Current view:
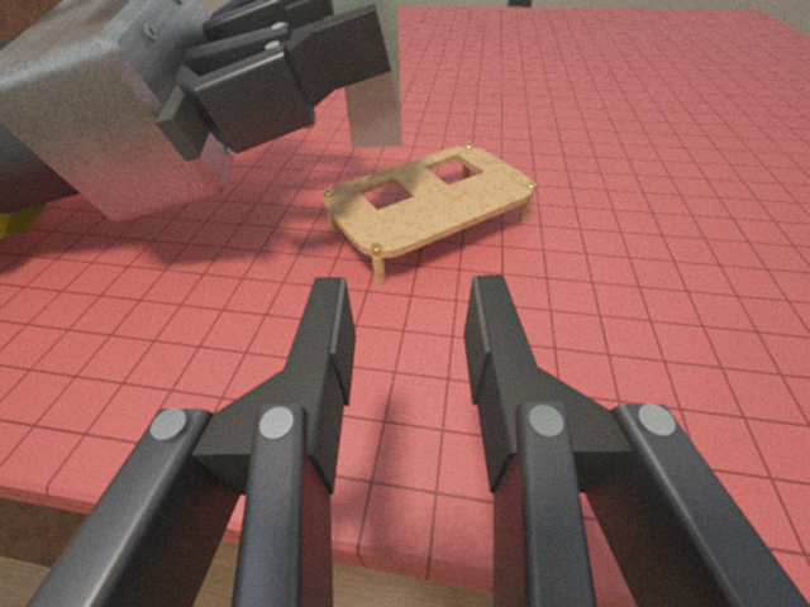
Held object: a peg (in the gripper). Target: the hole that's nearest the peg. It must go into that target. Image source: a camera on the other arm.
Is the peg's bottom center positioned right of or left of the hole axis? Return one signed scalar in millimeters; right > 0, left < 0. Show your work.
Bottom at (376, 136), hole at (385, 192)
Gap along the axis ≈ 30.6 mm
Pushed straight in, it lands at (381, 195)
Its miss has a component of 4.8 px left
Scale that way ≈ 1.96 px/mm
Offset = 4.8 / 1.96 = 2.4 mm
Answer: -2.4

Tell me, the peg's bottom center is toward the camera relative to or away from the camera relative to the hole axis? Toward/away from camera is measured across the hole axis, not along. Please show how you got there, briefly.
Bottom at (376, 136), hole at (385, 192)
Gap along the axis ≈ 30.6 mm
Pushed straight in, it lands at (381, 195)
Its miss has a component of 3.1 px toward the camera
Scale that way ≈ 1.08 px/mm
Offset = 3.1 / 1.08 = 2.9 mm
Answer: Toward

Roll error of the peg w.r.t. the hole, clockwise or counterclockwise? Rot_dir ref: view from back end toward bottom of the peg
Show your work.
Across its bottom, its midline runs from (352, 137) to (400, 134)
Matched to the hole, that would run from (355, 142) to (397, 130)
So it's rolled about 28° clockwise
Answer: Clockwise

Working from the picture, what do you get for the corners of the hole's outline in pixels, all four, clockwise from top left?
(357, 189), (393, 177), (415, 195), (377, 209)

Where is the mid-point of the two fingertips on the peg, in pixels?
(381, 21)

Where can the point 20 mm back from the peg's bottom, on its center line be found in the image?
(373, 87)

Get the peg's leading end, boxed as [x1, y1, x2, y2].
[351, 124, 402, 148]

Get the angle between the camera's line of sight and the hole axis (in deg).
58

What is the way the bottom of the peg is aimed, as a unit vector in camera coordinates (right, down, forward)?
[0.03, 0.68, 0.74]

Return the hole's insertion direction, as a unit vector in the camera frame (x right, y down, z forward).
[0.02, 0.67, 0.74]

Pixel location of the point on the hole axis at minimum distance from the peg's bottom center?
(382, 133)

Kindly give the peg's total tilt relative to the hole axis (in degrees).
0
